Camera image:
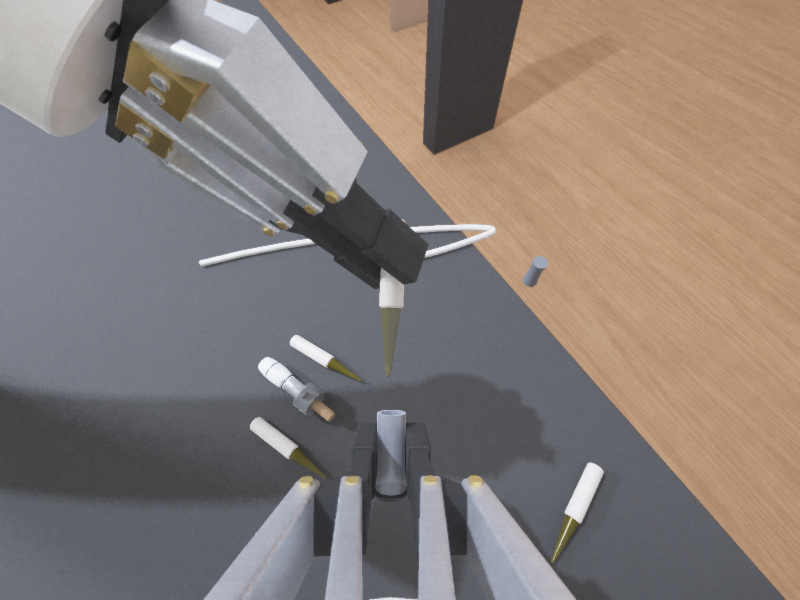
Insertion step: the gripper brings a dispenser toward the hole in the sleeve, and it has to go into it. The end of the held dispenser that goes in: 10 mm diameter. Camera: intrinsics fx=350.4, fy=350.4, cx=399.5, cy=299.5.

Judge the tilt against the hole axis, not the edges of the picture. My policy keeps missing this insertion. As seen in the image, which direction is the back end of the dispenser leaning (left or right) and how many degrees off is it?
Right, 2 degrees
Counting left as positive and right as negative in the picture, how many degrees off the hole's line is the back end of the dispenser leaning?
-2°
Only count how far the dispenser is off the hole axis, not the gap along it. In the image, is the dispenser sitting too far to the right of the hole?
No
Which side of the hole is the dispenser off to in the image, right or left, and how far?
Left, 2 mm
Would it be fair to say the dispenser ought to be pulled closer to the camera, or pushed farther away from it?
pulled
